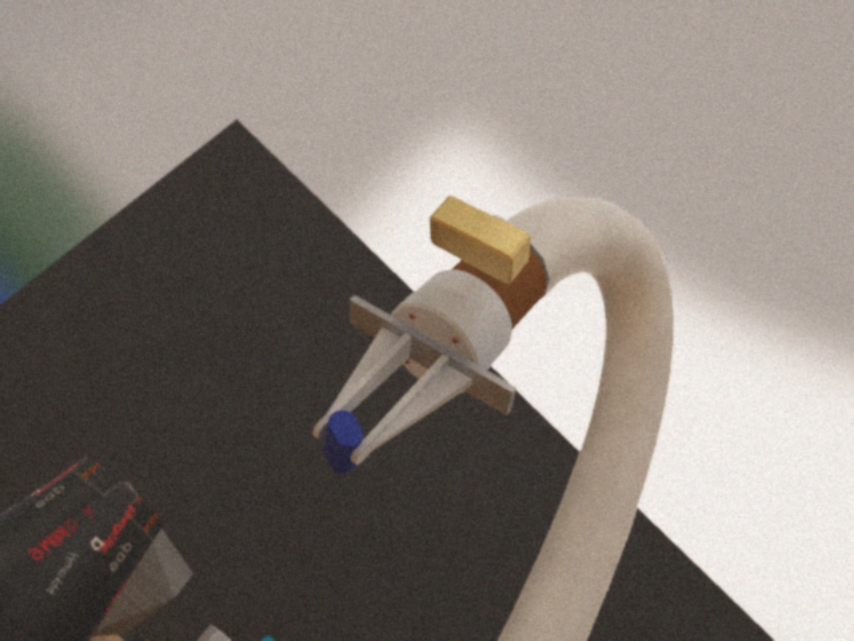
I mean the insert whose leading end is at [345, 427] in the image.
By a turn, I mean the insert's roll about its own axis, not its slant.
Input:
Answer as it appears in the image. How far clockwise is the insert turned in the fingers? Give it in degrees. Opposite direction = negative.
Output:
+23
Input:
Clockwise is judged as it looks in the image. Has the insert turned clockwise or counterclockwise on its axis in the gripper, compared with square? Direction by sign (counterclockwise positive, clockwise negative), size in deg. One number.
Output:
-23
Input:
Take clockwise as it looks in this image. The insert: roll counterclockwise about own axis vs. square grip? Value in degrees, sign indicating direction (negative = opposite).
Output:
-23
